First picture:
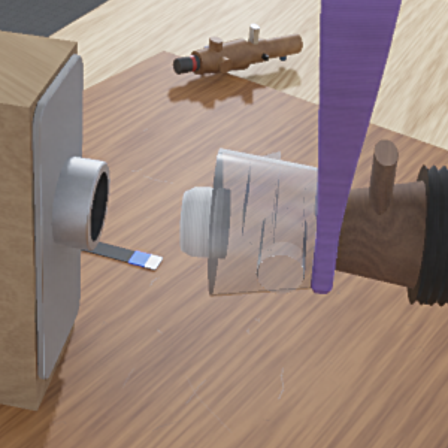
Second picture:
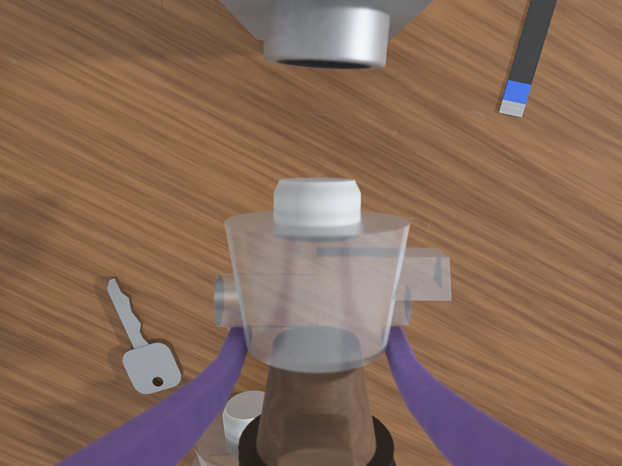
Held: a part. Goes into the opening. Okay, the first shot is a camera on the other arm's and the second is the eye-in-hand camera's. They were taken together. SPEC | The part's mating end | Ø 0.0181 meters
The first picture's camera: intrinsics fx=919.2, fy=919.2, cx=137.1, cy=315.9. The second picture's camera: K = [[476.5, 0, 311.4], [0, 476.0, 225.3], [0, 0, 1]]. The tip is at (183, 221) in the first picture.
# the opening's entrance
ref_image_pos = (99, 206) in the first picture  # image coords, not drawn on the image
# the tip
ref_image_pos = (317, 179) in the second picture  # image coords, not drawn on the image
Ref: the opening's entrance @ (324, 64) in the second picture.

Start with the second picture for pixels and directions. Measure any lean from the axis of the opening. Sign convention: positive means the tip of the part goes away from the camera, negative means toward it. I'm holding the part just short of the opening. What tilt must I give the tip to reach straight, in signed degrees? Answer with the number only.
-5
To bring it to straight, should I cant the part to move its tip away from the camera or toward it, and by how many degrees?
Tip toward the camera, 5°
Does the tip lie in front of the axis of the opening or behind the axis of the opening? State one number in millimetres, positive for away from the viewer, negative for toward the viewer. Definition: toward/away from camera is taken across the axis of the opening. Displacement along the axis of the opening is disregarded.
0
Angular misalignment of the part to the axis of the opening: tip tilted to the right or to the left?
left
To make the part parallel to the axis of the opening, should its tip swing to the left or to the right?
right
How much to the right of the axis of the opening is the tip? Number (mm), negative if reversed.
0
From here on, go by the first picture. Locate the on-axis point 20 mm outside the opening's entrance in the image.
(173, 219)
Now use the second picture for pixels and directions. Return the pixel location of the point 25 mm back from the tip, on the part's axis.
(316, 296)
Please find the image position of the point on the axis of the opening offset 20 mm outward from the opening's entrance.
(317, 167)
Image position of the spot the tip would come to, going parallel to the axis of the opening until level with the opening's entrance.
(324, 64)
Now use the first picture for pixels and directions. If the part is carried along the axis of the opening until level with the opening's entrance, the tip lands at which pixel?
(99, 207)
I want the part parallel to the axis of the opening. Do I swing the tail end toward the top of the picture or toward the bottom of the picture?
down
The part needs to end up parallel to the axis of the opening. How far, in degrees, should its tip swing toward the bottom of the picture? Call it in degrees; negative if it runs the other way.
-6
